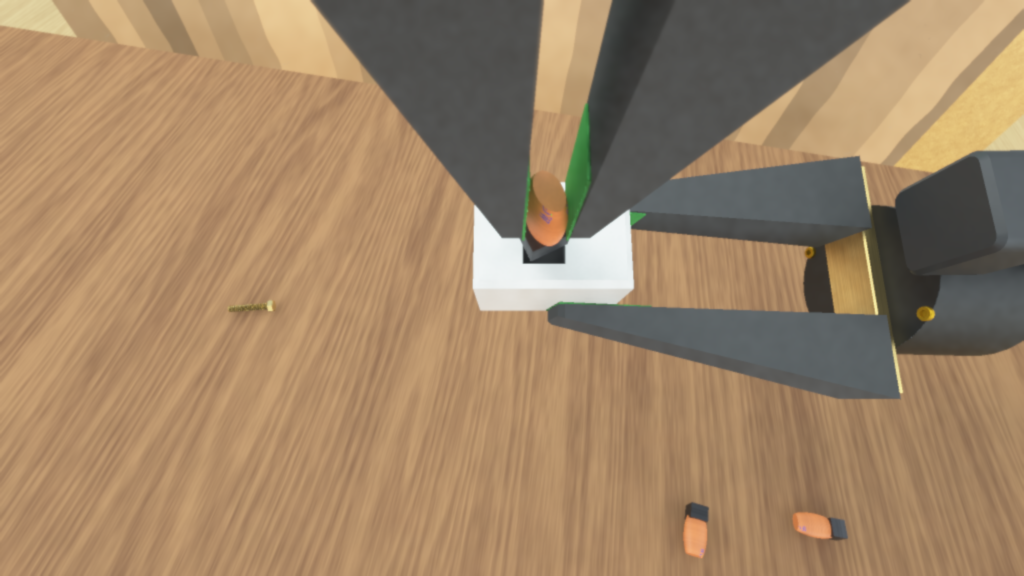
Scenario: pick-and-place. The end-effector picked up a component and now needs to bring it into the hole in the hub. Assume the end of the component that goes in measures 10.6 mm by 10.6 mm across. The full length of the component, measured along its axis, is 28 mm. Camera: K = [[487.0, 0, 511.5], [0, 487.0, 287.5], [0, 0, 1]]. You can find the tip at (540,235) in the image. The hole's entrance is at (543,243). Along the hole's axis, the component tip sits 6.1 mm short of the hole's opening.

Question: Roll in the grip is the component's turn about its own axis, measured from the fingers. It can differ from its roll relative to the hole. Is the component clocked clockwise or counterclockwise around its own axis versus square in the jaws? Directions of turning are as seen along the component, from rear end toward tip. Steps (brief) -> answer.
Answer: Across its tip, its midline runs from (522,243) to (557,227)
Square in the fingers, that would run from (520,235) to (559,235)
So it's rolled about 26° counterclockwise
Answer: Counterclockwise

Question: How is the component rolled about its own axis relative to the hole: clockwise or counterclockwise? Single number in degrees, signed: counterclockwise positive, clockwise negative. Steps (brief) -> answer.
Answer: Across its tip, its midline runs from (522,243) to (557,227)
Matched to the hole, that would run from (520,235) to (559,235)
So it's rolled about 26° counterclockwise
Answer: +26
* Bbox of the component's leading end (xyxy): [514, 211, 565, 260]
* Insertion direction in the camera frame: [-0.01, 0.22, 0.98]
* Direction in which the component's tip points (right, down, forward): [-0.01, 0.22, 0.98]
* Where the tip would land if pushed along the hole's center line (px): (538,243)
